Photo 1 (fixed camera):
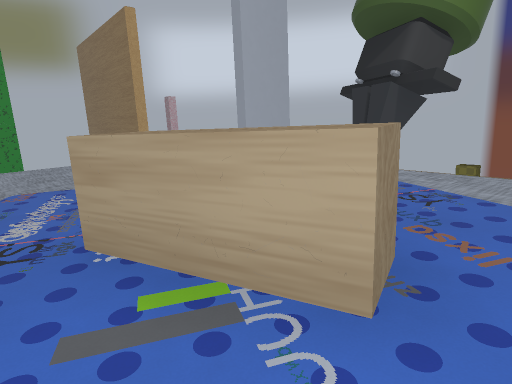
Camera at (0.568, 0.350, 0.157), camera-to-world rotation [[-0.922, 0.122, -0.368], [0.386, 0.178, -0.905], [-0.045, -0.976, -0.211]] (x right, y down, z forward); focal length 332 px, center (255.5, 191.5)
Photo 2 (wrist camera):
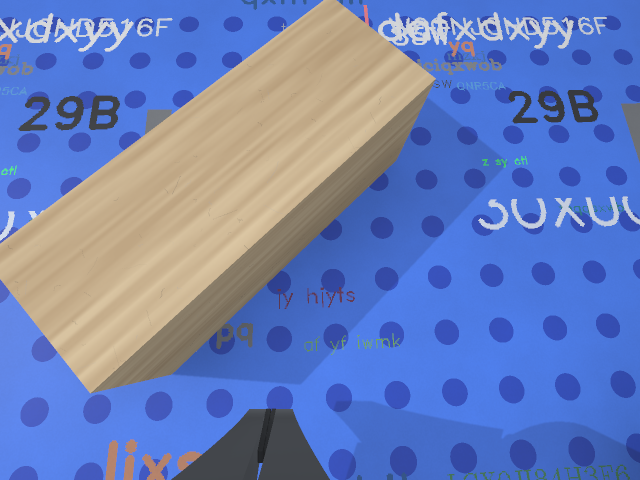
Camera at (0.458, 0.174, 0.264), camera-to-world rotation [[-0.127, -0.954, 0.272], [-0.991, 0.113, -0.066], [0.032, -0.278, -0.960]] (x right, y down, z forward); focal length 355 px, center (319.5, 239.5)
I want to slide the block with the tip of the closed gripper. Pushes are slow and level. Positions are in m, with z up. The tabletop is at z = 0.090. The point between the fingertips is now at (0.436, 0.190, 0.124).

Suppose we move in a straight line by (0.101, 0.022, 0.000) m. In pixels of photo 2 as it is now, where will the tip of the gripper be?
(198, 166)

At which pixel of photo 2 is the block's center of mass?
(246, 195)

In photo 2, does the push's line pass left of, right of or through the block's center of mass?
Left of it

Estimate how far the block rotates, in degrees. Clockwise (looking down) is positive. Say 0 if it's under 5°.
35

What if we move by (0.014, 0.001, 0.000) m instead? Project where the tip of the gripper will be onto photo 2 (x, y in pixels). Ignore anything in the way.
(266, 372)
